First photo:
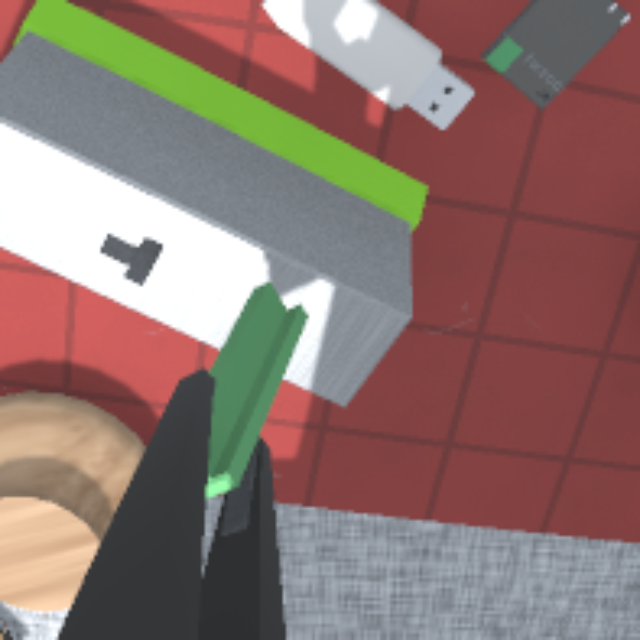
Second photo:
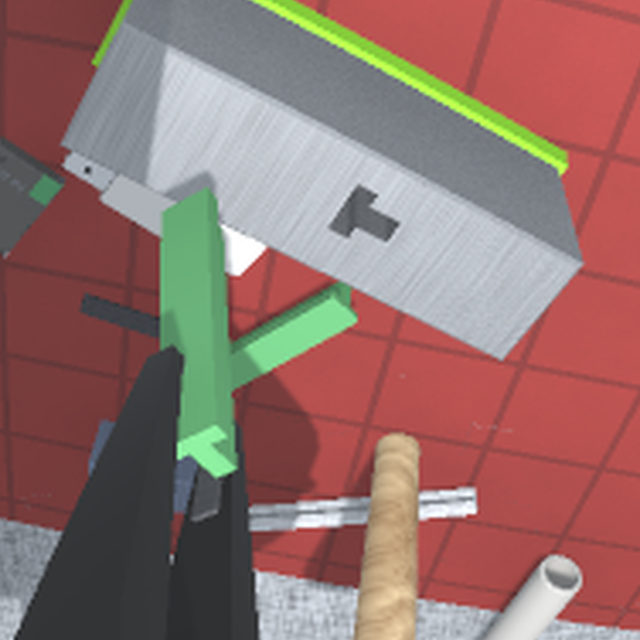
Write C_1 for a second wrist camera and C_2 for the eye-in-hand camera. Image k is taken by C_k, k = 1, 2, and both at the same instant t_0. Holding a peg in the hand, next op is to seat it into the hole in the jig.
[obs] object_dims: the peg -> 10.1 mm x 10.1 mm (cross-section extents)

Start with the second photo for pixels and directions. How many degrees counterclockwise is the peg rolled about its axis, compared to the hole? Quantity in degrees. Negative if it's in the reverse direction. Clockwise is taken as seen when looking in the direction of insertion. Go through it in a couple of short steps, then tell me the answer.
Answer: Across its tip, its midline runs from (179, 226) to (219, 204)
Matched to the hole, that would run from (189, 232) to (210, 197)
So it's rolled about 30° clockwise
So: -30
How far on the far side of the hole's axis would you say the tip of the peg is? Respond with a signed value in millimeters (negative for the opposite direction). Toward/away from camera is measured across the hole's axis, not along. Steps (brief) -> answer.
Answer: The second photo: tip at (199, 215), hole at (368, 219)
The first photo: tip at (275, 304), hole at (128, 254)
Let g be the gap along the axis, d the offset away from the second photo's camera, and s the offset to the right in the second photo
s ≈ -31.6 mm
In the second photo it looks -0.7 mm out along the axis: 0.53 g + 0.84 d + 0.11 s = -0.7
In the first photo it looks -1.0 mm out along the axis: 0.57 g - 0.79 d + 0.24 s = -1.0
Solving: g = 8.6 mm, d = -2.1 mm
So: -2.1
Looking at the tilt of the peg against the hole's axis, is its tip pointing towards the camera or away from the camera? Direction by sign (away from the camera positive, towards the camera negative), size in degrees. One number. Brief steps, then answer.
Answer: Tip at (199, 215)
50 mm back along its center line: (205, 418)
If it were straight, that would be at (159, 390)
The difference has a component of 25.6 px away from the camera
At about 4.95 px/mm, that's 25.6 / 4.95 = 5.2 mm
Its back end leans asin(5.2 / 50) = 6° that way, so its tip points towards the camera
So: -6
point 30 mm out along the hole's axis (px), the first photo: (96, 341)
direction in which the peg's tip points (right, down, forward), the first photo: [0.13, -0.49, 0.86]
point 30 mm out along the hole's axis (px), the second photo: (367, 312)
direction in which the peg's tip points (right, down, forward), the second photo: [-0.13, -0.69, 0.72]
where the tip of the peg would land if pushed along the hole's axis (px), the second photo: (205, 191)
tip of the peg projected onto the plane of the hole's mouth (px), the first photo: (279, 279)
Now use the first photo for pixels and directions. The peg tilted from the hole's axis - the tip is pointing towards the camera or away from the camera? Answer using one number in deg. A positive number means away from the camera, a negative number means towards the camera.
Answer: +5
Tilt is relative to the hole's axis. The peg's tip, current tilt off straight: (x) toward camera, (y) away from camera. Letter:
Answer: y
